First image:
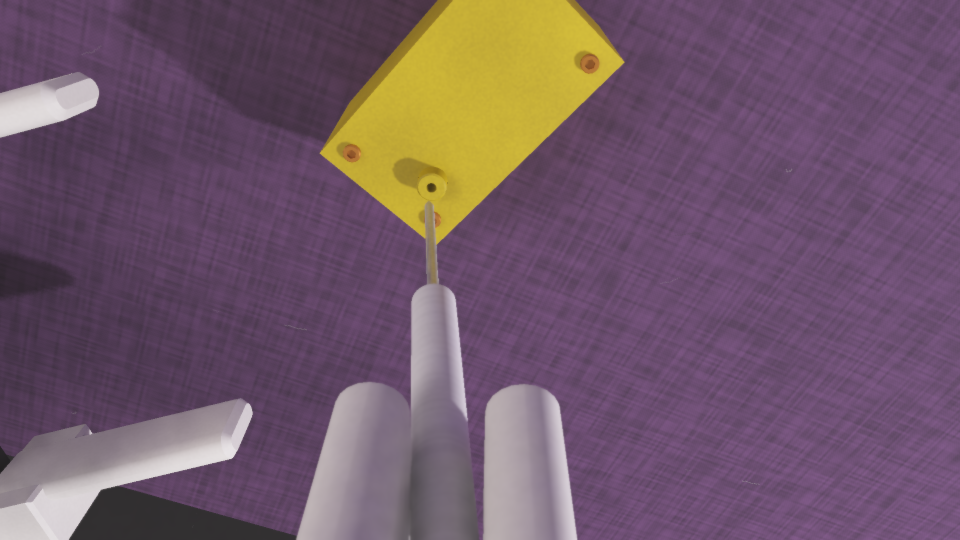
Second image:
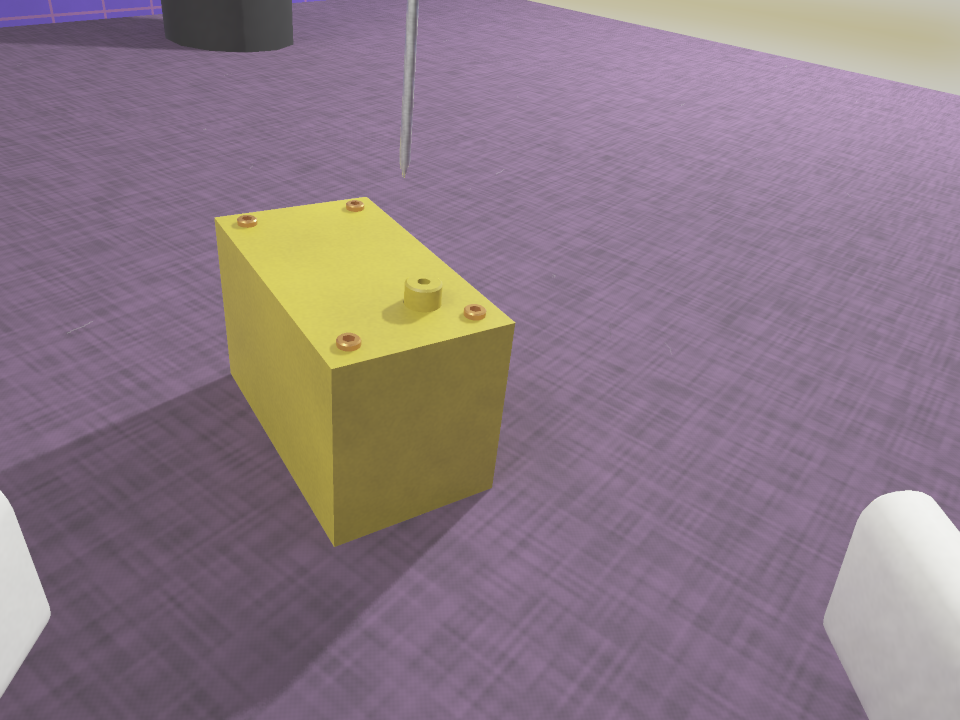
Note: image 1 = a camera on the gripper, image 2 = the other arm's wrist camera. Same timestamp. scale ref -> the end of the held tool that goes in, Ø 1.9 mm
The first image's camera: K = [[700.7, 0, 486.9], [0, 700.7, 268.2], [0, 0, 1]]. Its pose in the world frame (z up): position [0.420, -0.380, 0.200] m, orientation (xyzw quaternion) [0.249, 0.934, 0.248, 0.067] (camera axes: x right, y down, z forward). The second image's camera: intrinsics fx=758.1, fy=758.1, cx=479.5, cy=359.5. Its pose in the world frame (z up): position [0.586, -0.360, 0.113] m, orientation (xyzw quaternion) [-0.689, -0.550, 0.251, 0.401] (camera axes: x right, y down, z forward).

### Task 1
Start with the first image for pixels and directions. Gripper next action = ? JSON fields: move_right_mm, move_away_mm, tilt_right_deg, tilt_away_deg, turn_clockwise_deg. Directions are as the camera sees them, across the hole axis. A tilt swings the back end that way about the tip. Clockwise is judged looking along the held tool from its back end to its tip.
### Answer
{"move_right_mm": 0.0, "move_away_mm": 5.1, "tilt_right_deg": -5, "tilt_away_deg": 2, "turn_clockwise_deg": 0}
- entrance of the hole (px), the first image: [431, 187]
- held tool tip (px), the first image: [428, 201]
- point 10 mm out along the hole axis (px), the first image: [428, 205]
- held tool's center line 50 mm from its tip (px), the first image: [435, 334]
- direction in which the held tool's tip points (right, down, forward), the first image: [-0.09, -0.48, 0.87]
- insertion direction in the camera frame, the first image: [0.00, -0.50, 0.87]
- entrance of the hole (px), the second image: [423, 281]
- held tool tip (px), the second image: [403, 178]
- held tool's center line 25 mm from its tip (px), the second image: [411, 22]
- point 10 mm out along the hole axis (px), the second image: [426, 231]
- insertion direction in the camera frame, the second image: [-0.09, 0.83, 0.55]
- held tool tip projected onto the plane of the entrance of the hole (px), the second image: [399, 273]
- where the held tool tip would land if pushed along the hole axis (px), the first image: [434, 167]
